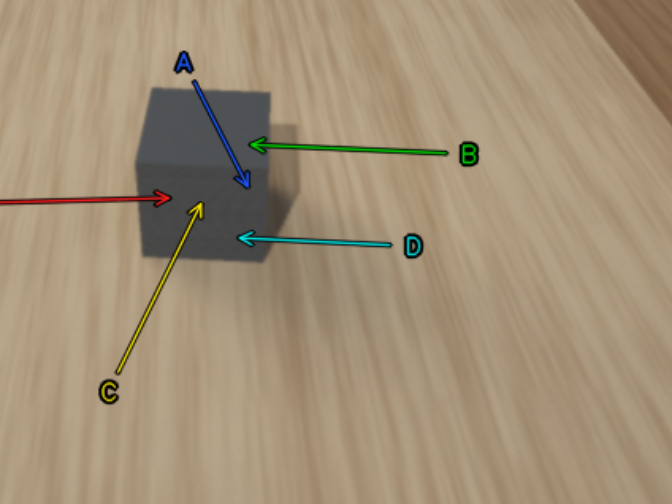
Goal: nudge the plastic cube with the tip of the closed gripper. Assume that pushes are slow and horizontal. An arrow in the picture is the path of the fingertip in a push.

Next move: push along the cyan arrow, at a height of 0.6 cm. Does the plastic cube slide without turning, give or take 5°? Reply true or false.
false
